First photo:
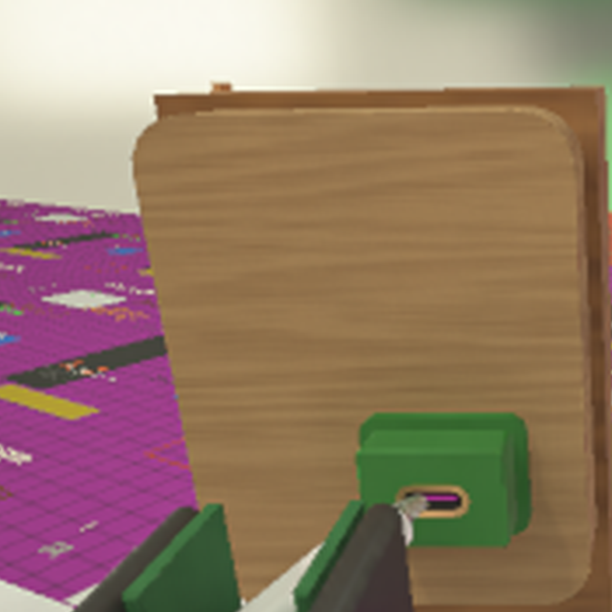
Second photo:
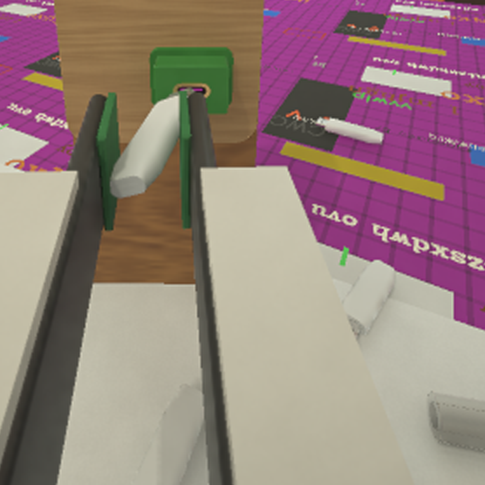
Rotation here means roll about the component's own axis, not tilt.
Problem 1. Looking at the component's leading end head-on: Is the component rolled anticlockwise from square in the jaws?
no
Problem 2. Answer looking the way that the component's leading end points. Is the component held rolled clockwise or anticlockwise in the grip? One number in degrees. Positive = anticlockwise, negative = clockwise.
27
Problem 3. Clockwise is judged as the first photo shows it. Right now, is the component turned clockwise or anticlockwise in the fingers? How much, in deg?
anticlockwise, 27 degrees
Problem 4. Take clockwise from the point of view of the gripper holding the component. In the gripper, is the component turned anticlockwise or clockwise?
anticlockwise
